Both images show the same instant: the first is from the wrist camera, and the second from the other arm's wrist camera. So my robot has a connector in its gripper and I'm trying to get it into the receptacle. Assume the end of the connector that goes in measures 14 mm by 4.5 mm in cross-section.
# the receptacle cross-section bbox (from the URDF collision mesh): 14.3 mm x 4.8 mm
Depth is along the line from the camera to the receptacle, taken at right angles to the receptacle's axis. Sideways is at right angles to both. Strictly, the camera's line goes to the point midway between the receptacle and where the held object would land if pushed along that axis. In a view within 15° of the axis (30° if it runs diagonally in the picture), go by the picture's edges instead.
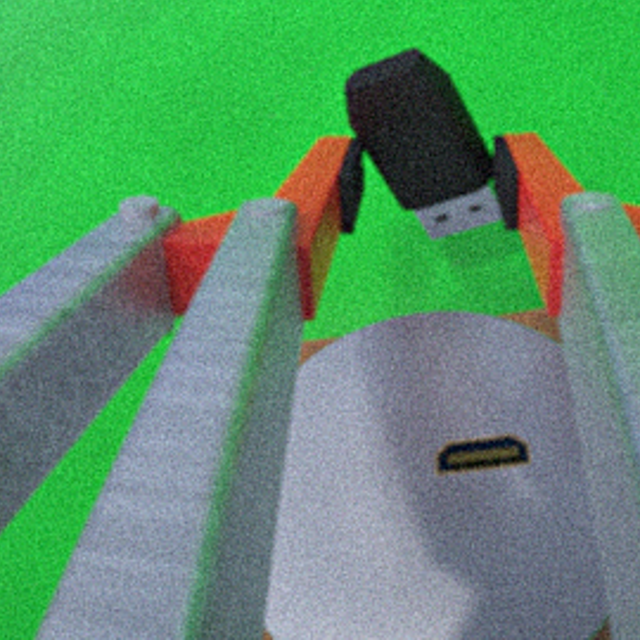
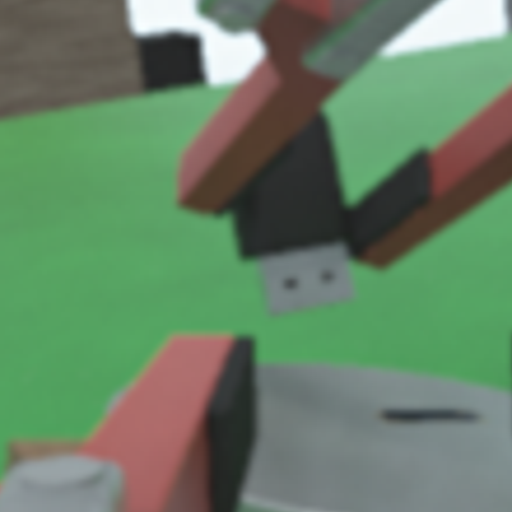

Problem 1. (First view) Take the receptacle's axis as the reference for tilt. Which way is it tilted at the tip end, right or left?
right
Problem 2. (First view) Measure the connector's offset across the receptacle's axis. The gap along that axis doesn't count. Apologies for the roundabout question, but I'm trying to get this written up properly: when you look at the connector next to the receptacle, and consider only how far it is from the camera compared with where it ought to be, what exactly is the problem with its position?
It's too far from the camera
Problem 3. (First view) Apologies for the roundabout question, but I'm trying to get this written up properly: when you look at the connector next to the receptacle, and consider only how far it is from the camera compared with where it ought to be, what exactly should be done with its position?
Move it closer to the camera
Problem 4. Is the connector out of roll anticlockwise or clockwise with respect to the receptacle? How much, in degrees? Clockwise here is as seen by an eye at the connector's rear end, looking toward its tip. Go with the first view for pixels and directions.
Clockwise, 2°
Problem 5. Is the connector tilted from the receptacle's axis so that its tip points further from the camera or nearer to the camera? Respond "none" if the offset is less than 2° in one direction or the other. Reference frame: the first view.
Nearer
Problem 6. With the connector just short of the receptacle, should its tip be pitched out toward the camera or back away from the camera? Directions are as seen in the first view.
Back away from the camera
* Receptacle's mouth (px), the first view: [481, 454]
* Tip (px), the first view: [469, 221]
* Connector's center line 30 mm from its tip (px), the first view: [392, 88]
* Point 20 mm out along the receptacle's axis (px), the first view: [455, 420]
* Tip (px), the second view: [309, 309]
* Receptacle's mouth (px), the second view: [428, 415]
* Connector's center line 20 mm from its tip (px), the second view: [283, 180]
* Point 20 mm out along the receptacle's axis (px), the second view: [449, 261]
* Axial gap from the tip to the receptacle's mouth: 0.46 cm
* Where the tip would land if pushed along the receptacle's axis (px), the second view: [305, 338]
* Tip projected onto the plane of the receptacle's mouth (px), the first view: [474, 234]
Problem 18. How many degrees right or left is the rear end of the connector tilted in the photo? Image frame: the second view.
19° left.
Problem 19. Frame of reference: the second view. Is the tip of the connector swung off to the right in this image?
Yes.
